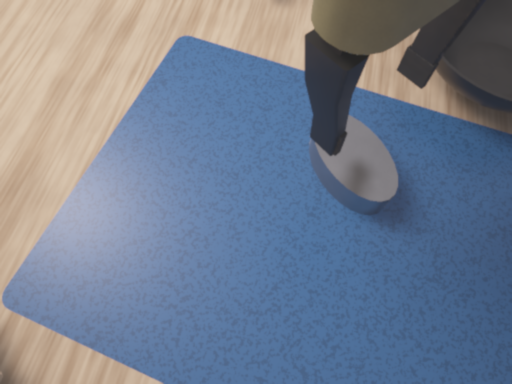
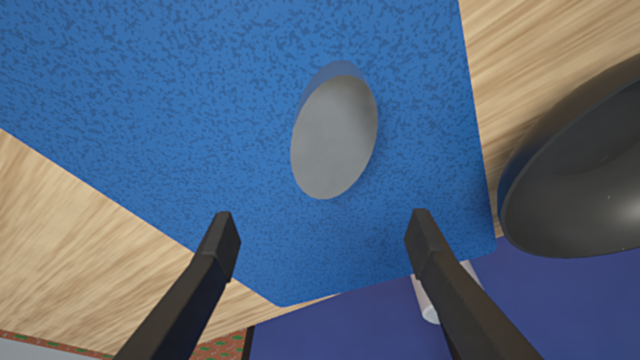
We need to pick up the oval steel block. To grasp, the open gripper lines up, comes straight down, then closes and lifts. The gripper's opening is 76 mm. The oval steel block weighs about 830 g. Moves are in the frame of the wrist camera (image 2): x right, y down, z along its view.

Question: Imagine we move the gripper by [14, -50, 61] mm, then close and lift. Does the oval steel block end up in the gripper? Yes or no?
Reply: Yes

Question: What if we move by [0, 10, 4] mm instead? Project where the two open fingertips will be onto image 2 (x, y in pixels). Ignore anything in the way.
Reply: [239, 246] and [403, 244]

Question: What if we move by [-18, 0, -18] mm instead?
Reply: [172, 236] and [376, 233]

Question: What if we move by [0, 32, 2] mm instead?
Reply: [238, 296] and [405, 294]

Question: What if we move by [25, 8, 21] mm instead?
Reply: [297, 235] and [440, 232]

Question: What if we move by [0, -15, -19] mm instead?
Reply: [219, 195] and [425, 191]

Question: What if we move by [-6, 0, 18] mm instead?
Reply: [236, 220] and [383, 218]

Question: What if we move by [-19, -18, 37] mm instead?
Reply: [225, 185] and [352, 183]

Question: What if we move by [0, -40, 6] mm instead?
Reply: [241, 140] and [402, 137]
